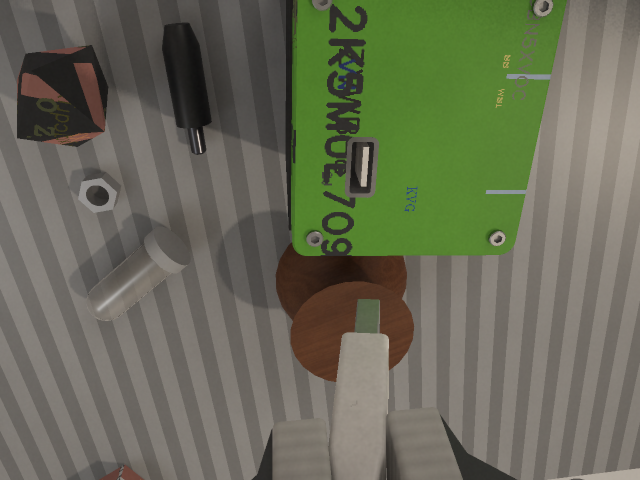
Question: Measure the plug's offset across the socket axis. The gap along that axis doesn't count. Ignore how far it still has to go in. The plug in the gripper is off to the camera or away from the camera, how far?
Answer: Away from the camera, 22 mm.
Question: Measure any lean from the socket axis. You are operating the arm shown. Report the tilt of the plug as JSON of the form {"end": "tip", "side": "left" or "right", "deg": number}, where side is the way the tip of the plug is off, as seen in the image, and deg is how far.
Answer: {"end": "tip", "side": "right", "deg": 13}
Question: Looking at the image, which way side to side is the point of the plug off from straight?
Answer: Right
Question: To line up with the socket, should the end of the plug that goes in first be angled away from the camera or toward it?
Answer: away
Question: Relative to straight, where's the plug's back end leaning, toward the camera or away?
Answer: It's leaning away from the camera.
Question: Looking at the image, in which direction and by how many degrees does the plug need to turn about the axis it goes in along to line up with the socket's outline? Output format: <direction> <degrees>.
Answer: clockwise 5
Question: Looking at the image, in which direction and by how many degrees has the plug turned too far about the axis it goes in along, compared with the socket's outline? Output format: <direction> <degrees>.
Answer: counterclockwise 5
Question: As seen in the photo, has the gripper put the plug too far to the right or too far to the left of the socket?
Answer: It has put it too far to the left.
